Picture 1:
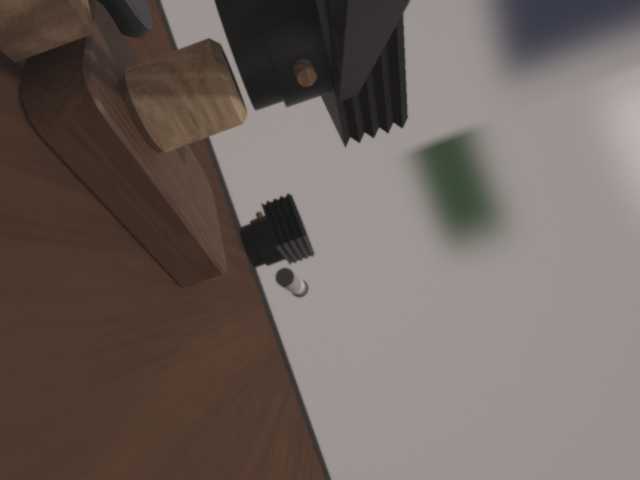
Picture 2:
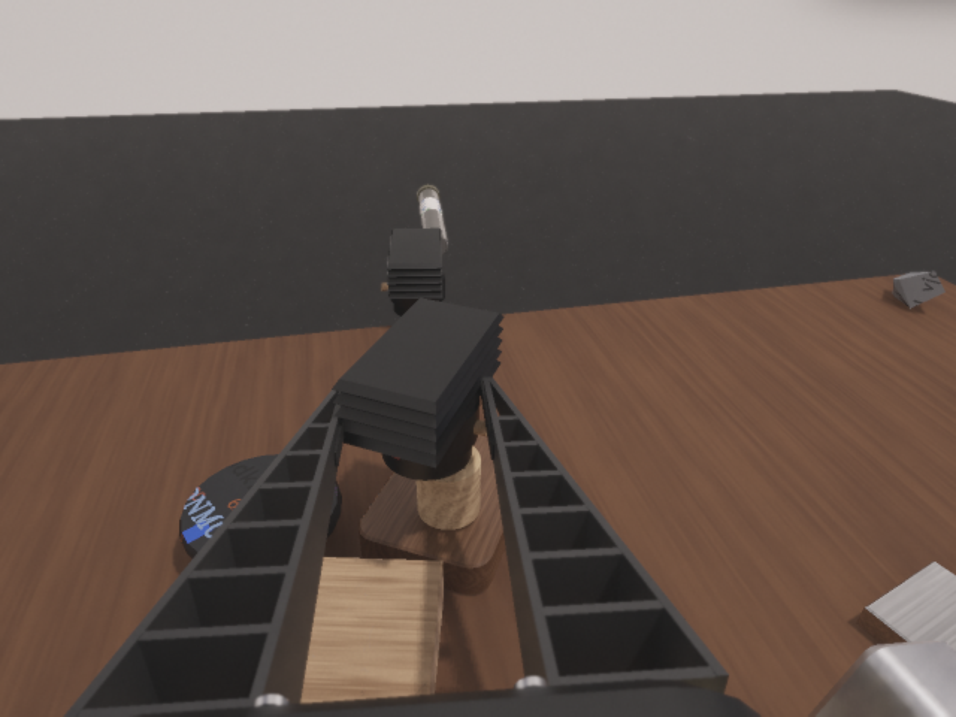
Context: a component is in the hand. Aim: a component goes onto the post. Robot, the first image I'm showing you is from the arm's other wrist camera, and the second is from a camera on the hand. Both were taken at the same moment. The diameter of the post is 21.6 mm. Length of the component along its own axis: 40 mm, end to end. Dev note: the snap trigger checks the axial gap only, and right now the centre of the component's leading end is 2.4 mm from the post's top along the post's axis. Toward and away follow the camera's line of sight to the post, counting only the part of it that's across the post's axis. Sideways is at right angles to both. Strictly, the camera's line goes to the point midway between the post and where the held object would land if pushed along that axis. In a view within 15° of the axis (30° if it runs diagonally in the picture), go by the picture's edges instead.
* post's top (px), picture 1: [234, 79]
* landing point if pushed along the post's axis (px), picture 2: [427, 456]
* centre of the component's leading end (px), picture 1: [235, 54]
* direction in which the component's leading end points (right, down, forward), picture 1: [-0.95, 0.32, 0.00]

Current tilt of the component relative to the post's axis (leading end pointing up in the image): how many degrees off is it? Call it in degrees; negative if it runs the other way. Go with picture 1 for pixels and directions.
1

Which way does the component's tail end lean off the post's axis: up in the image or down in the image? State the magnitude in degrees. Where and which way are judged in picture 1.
down, 1 degree
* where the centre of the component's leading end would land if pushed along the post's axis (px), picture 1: [226, 57]

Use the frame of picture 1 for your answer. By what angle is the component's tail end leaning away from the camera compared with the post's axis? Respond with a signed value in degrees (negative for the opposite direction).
-1

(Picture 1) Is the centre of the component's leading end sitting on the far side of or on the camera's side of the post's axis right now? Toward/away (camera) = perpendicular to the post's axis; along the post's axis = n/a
far side
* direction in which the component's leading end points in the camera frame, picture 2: [-0.04, 0.85, 0.52]
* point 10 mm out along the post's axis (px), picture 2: [447, 430]
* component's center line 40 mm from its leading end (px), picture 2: [426, 343]
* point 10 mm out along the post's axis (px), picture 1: [271, 66]
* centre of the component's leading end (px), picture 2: [427, 450]
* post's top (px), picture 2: [447, 454]
